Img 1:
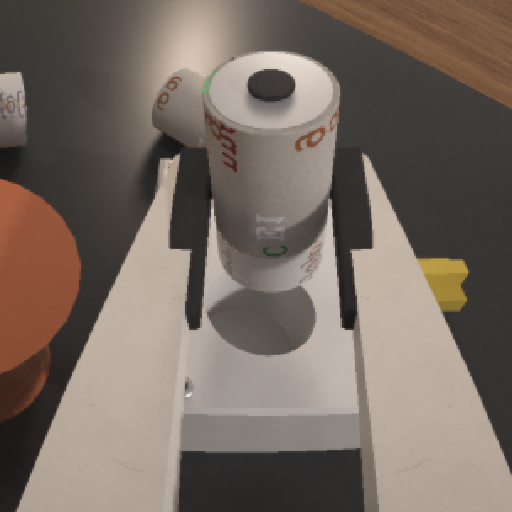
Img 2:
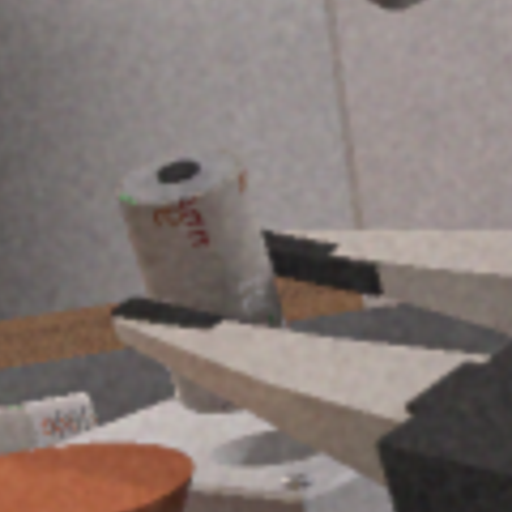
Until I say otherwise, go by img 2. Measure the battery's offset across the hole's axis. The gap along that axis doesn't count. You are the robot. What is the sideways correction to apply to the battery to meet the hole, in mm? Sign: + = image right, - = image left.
+6.0 mm

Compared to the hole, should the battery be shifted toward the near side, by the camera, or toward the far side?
Toward the near side, 6.2 mm.

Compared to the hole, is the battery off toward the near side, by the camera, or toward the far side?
Toward the far side, 6.2 mm.

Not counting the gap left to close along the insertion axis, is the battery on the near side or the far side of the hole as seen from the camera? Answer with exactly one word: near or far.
far

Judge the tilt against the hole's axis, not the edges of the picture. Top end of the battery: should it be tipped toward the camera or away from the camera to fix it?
away

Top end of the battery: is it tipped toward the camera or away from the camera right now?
toward

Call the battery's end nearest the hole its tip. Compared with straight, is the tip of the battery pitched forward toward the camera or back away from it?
The tip is pitched back away from the camera.

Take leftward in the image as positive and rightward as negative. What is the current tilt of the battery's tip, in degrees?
-7°
